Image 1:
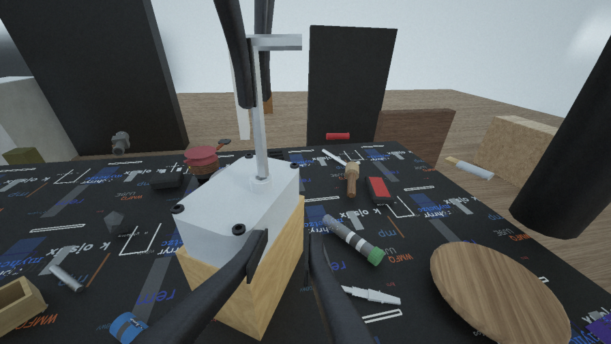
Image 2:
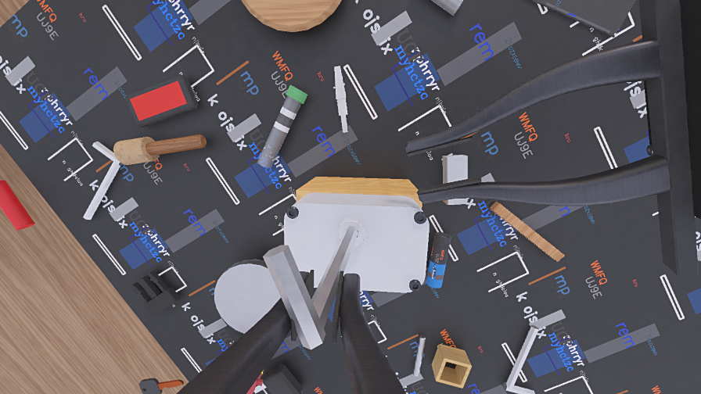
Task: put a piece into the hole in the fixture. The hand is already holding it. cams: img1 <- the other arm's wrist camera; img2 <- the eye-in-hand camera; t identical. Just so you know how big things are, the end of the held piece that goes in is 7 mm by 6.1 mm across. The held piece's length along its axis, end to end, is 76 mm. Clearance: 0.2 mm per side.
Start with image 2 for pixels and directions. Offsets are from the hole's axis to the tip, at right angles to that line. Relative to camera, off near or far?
Near

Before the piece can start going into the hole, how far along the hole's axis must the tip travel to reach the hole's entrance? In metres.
0.0015 m

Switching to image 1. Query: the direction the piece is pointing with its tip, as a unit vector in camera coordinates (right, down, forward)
[0.01, 0.91, 0.42]

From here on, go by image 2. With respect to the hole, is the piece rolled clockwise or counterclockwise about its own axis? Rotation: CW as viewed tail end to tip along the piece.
counterclockwise

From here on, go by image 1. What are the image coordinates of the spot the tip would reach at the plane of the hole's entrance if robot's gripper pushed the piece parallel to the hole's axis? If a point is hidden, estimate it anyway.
[263, 177]

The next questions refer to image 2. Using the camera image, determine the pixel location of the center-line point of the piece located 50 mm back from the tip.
[329, 284]

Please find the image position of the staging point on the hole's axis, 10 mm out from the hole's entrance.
[350, 240]

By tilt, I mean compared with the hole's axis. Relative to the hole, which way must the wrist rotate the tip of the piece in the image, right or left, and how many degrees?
Left, 4.5 degrees

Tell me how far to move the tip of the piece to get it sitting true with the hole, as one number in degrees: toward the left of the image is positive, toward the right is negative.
4.5°

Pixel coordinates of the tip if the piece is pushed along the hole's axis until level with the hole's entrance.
[351, 230]

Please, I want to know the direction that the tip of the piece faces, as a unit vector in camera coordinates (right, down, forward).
[0.17, -0.27, 0.95]

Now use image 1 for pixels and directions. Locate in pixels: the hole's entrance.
[261, 177]

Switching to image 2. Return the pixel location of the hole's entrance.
[351, 233]

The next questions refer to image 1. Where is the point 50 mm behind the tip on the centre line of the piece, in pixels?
[255, 91]

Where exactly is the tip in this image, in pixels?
[263, 175]

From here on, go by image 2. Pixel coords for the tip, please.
[351, 231]

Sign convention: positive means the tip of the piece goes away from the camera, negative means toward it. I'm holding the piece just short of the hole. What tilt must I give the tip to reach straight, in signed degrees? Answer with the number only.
4.9

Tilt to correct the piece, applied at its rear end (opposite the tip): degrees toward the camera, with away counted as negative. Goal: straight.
4.9°

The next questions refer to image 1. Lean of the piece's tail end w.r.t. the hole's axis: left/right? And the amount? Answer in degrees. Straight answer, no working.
left, 0.5 deg
